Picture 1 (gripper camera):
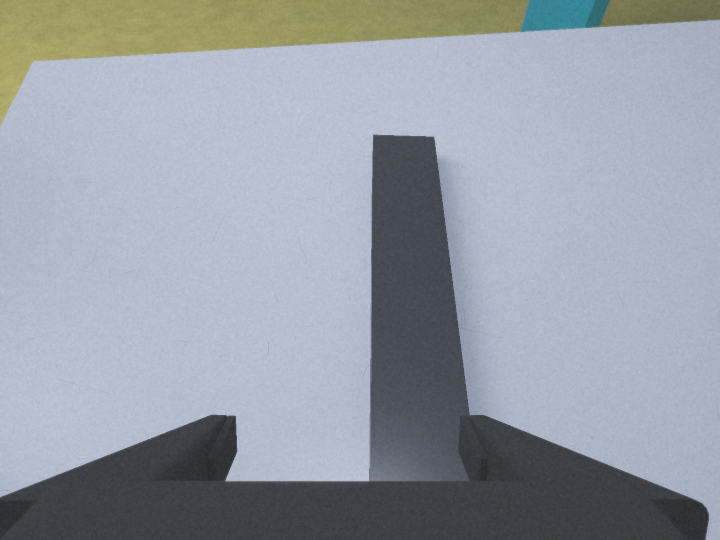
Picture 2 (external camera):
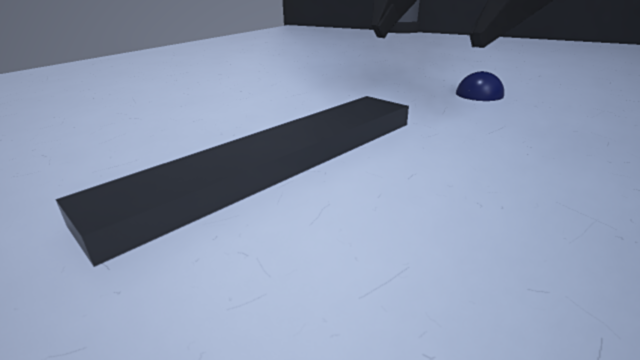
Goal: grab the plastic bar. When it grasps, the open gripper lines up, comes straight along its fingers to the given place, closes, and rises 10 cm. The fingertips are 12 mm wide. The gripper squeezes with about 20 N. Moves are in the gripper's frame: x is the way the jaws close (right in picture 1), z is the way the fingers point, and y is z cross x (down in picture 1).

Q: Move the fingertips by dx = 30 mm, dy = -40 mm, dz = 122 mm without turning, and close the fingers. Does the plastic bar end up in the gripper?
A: Yes.

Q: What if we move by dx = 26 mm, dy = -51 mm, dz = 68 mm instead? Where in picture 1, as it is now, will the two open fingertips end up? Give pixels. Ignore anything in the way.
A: (336, 230) and (492, 232)

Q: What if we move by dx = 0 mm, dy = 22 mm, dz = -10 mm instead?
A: (232, 524) and (463, 523)

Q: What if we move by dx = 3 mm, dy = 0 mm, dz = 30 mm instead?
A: (265, 388) and (448, 388)

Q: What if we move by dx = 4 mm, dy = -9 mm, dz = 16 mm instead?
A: (259, 381) and (460, 381)
